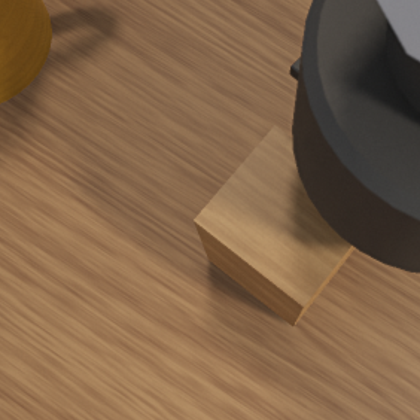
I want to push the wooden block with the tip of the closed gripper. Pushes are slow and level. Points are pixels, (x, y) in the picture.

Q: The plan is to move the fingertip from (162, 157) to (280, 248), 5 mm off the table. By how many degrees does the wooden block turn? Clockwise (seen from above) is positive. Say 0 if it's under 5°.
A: 0
